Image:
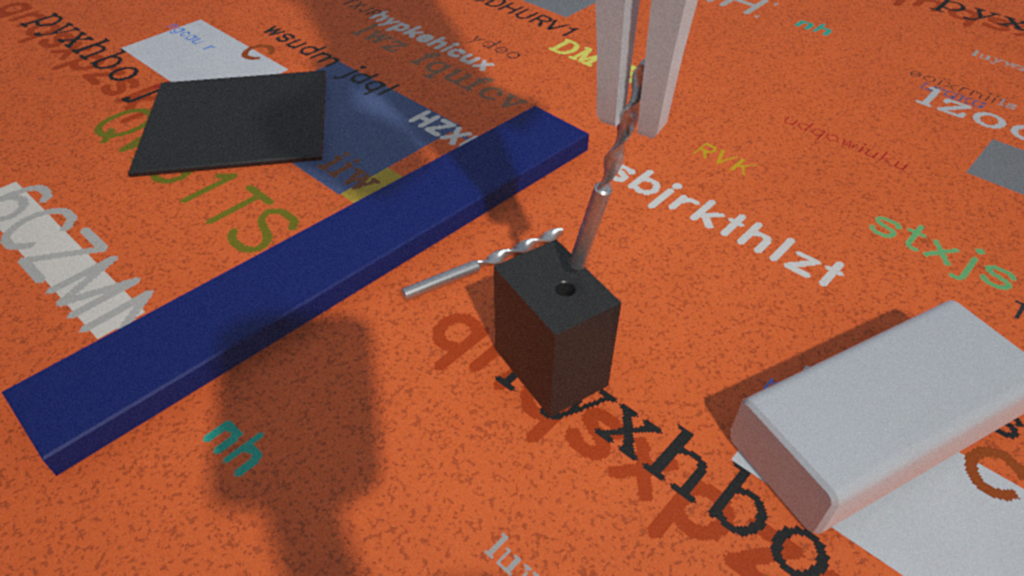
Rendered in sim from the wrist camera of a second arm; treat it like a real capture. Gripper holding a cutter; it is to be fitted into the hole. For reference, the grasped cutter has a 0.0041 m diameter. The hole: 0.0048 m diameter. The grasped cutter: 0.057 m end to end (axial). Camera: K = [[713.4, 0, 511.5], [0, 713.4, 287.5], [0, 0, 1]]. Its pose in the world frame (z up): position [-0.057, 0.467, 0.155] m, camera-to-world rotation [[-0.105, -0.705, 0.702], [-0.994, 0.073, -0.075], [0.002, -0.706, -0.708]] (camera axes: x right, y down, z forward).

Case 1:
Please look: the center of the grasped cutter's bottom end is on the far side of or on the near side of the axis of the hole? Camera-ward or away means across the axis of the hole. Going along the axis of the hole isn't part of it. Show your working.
Bottom at (576, 264), hole at (565, 288)
Gap along the axis ≈ 3.7 mm
Pushed straight in, it lands at (575, 275)
Its miss has a component of 14.0 px to the far side
Scale that way ≈ 2.86 px/mm
Offset = 14.0 / 2.86 = 4.9 mm
Final answer: far side
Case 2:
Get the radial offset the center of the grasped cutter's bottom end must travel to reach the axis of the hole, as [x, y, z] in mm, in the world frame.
[-4.3, 3.2, 0.0]
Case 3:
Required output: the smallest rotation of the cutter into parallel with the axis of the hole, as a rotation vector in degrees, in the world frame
[-9, 6, 0]
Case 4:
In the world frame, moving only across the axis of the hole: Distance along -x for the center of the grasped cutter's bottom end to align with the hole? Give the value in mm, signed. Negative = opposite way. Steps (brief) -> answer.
Move right ≈ -2.1 mm, along [-0.22, -0.98, 0.00]
Move to the far side ≈ -4.9 mm, along [0.98, -0.22, 0.00]
x: -2.1 × -0.22 + -4.9 × 0.98 = -4.3 mm
Final answer: +4.3
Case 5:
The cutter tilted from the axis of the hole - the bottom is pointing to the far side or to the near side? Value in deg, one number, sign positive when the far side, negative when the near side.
+4
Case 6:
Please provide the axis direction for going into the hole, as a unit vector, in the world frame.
[0.00, 0.00, -1.00]
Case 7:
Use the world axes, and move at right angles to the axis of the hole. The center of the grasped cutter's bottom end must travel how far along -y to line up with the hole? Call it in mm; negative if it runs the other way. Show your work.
Move right ≈ -2.1 mm, along [-0.22, -0.98, 0.00]
Move to the far side ≈ -4.9 mm, along [0.98, -0.22, 0.00]
y: -2.1 × -0.98 + -4.9 × -0.22 = 3.1 mm
Final answer: -3.1
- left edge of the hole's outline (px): (555, 287)
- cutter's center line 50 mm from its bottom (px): (637, 91)
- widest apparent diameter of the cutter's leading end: 13 px
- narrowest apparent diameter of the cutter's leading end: 10 px
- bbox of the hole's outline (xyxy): [555, 281, 575, 295]
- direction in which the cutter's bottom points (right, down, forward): [-0.16, 0.63, 0.76]
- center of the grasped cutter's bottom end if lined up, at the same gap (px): (566, 277)
